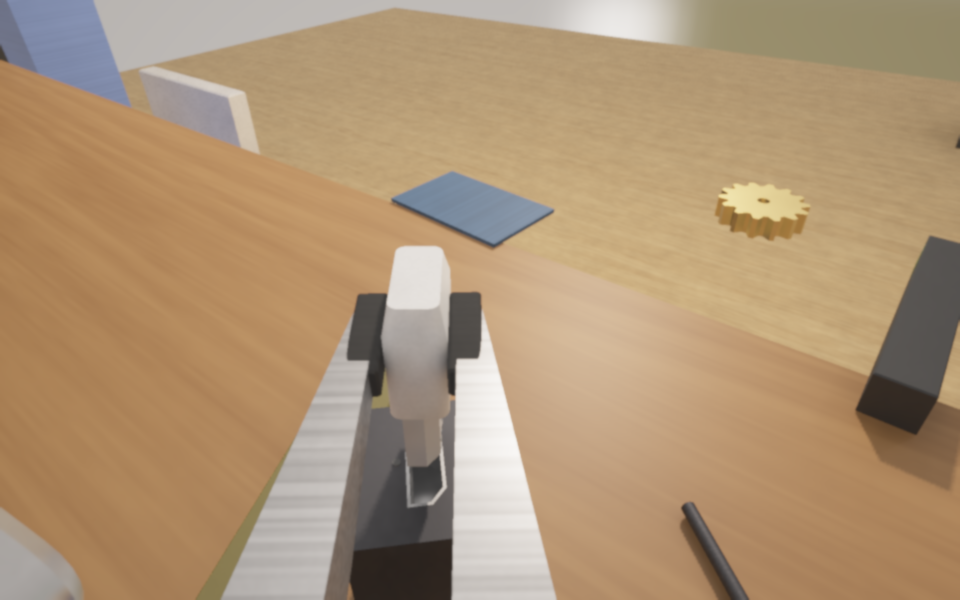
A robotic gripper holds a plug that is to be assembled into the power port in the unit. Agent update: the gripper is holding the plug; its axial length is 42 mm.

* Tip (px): [426, 425]
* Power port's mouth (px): [424, 459]
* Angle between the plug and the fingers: 94°
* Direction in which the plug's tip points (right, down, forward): [0.00, 0.79, 0.61]
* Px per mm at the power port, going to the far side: 3.4
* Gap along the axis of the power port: 7.8 mm
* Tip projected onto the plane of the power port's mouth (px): [429, 448]

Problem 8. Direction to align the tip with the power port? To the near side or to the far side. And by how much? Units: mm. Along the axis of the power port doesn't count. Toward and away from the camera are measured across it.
3.3 mm to the near side

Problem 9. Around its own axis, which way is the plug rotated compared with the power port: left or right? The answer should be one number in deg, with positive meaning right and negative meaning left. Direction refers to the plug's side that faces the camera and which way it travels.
-7

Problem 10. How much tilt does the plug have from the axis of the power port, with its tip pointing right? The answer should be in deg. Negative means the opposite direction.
-1

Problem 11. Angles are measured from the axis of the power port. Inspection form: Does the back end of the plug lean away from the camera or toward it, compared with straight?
The back end leans 2° toward the camera.

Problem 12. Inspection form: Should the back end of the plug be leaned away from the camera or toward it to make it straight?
The back end should be leaned 2° away from the camera.

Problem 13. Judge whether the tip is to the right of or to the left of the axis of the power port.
Right

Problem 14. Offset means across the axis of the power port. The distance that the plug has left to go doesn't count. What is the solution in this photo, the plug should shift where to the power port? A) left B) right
A
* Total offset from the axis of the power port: 3.5 mm
